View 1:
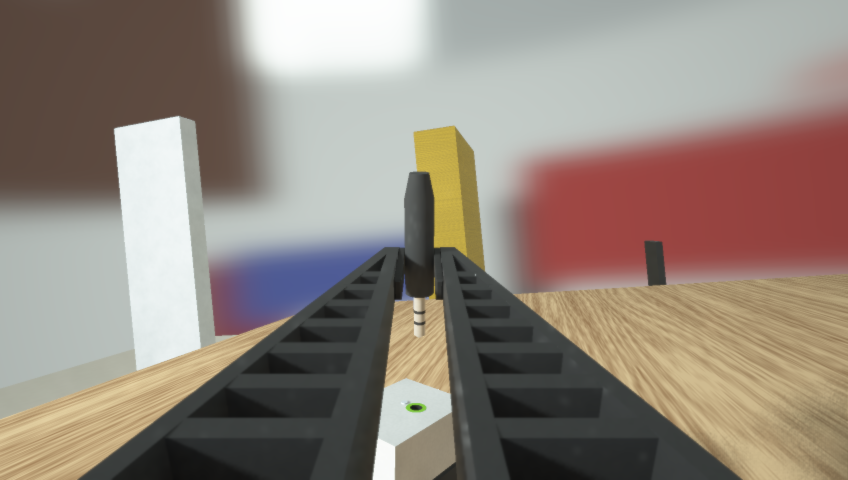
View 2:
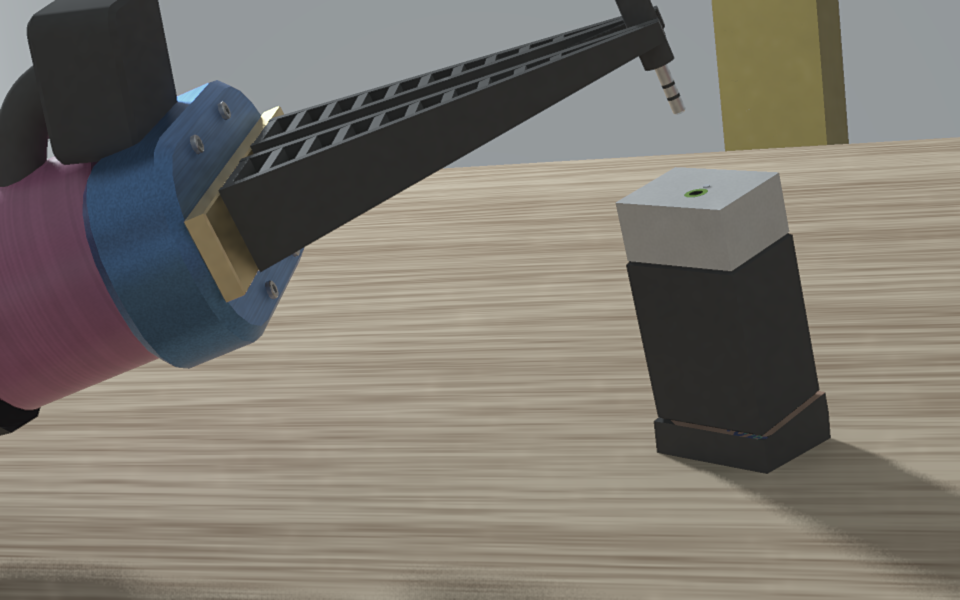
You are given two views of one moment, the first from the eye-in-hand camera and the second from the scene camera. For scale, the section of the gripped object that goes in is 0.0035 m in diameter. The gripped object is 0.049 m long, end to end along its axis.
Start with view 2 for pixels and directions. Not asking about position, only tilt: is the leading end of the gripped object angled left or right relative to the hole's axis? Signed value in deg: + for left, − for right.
-12
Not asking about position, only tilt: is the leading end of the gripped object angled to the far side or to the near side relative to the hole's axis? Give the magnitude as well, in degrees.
Near side, 1 degree
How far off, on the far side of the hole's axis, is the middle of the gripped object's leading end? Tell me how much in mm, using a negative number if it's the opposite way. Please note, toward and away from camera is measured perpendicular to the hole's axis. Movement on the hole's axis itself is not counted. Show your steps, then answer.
View 2: leading end at (680, 112), hole at (696, 193)
View 1: leading end at (419, 335), hole at (416, 407)
Let g be the gap along the axis, d the offset away from view 2's camera, and s the offset to the right in view 2
s ≈ -0.1 mm
In view 2 it looks 21.2 mm out along the axis: 0.95 g + 0.32 d = 21.2
In view 1 it looks 0.7 mm across the axis (right is positive): -1.0 d - 0.01 s = 0.7
Solving: g = 22.6 mm, d = -0.7 mm
Answer: -0.7
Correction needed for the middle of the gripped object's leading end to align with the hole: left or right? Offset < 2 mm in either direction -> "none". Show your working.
Leading end at (680, 112), hole at (696, 193)
Gap along the axis ≈ 22.6 mm
Pushed straight in, it lands at (695, 194)
Its miss has a component of 0.3 px left
Scale that way ≈ 3.83 px/mm
Offset = 0.3 / 3.83 = 0.1 mm
Answer: none
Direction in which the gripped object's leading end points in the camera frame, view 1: [0.00, 0.96, 0.29]
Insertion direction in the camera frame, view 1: [-0.02, 1.00, 0.09]
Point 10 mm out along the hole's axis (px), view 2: (689, 157)
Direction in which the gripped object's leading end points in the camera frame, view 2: [0.41, 0.86, 0.29]
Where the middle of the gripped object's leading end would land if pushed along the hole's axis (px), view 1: (418, 407)
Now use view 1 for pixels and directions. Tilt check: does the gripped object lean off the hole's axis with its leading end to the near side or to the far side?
Far side
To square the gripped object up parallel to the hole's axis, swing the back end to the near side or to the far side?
Far side
